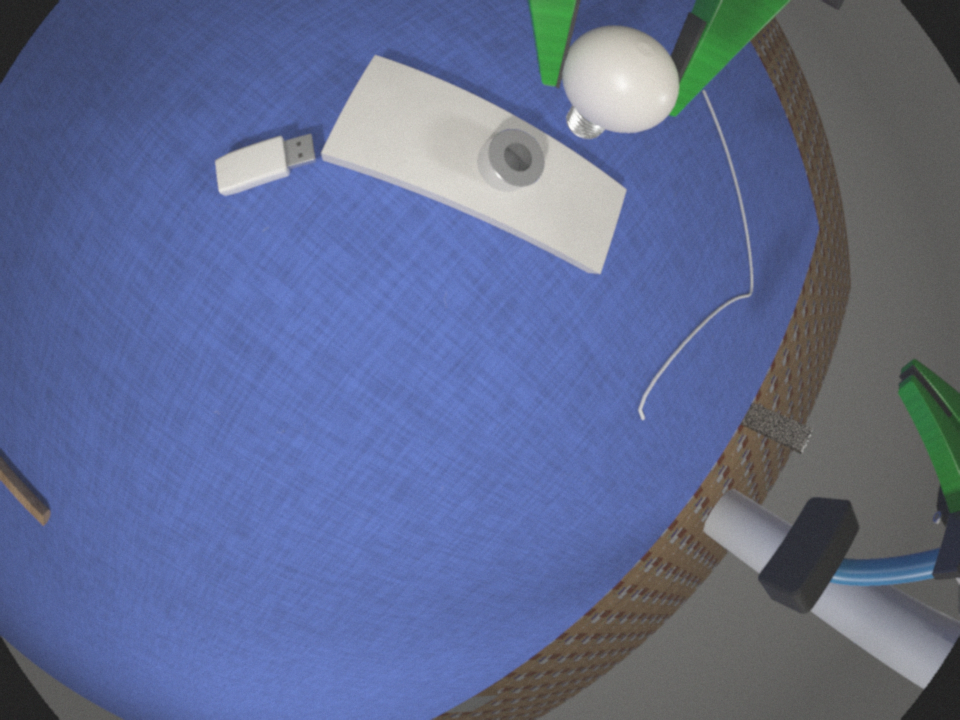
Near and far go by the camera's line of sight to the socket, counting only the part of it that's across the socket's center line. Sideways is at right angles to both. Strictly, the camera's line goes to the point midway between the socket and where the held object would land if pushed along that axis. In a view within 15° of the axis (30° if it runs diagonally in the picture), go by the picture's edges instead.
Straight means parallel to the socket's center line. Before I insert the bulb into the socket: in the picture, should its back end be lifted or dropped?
Dropped
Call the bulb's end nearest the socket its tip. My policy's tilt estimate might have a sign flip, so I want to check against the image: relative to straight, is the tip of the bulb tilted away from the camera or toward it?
The tip is tilted away from the camera.
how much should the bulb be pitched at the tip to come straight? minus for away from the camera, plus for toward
+14.3°
